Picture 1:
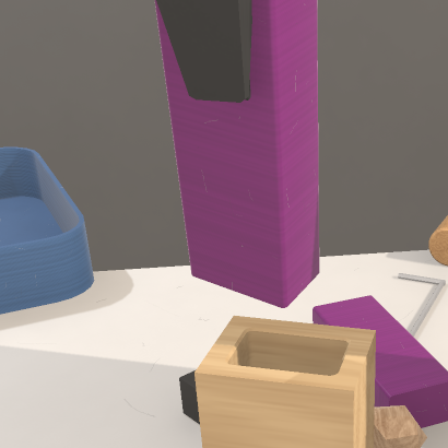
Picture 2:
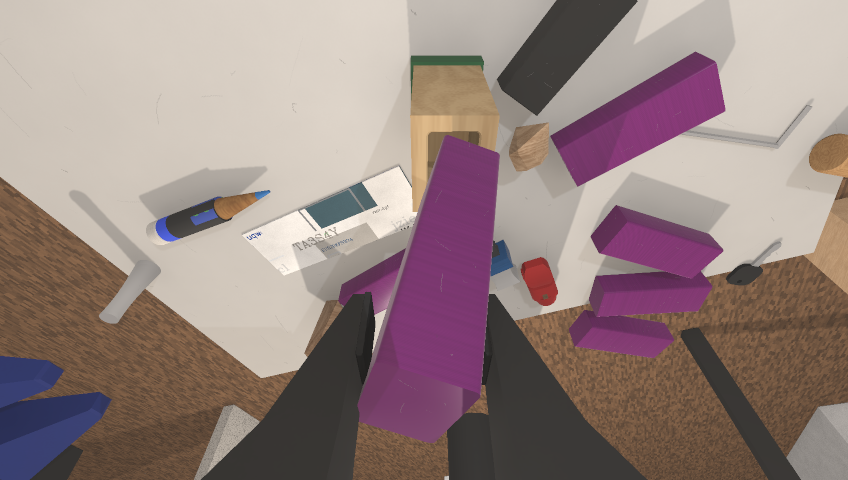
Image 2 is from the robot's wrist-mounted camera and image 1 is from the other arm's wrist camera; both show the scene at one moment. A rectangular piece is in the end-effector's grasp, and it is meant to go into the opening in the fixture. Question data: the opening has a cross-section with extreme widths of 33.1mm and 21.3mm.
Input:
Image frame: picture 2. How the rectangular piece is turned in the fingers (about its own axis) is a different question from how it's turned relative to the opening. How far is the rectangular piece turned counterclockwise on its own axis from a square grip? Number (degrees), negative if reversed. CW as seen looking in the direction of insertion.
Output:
-16
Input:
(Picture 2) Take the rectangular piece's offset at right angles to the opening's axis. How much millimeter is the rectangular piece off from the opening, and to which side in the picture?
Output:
1.7 mm to the right
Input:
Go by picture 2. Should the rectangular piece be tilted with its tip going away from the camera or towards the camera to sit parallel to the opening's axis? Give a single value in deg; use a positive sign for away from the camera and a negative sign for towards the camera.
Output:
1
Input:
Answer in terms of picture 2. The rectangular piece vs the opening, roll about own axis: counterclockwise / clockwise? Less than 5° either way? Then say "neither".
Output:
clockwise
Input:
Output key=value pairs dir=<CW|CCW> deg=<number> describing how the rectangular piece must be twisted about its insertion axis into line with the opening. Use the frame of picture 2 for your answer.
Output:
dir=CCW deg=16
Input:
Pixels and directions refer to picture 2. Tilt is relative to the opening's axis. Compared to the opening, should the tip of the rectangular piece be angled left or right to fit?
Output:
Left.
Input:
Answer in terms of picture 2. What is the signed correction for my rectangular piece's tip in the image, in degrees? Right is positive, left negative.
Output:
-11°
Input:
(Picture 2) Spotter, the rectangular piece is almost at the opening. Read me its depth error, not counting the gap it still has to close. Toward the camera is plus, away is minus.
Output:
+9.1 mm
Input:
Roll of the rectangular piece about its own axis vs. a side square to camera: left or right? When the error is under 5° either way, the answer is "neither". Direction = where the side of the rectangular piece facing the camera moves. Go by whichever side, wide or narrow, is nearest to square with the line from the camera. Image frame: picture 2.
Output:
right
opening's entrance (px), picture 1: x=289, y=350
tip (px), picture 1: x=255, y=272
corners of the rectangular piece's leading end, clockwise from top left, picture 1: x=189, y=274, x=229, y=239, x=321, y=270, x=285, y=309
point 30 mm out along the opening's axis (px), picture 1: x=285, y=260
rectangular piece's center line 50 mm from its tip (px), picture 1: x=244, y=113
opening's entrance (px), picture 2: x=452, y=168
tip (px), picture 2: x=457, y=180
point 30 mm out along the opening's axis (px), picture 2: x=456, y=208
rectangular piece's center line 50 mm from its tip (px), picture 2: x=435, y=283
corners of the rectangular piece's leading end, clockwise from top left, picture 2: x=444, y=133, x=501, y=153, x=468, y=219, x=420, y=203
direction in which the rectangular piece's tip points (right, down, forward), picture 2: [0.19, -0.68, 0.71]
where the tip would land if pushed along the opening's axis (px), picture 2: x=453, y=149
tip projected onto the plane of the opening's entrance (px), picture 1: x=260, y=346
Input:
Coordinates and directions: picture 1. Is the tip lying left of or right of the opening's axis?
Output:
left
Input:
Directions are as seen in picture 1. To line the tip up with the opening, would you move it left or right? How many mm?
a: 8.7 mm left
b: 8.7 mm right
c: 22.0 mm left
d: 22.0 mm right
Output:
b
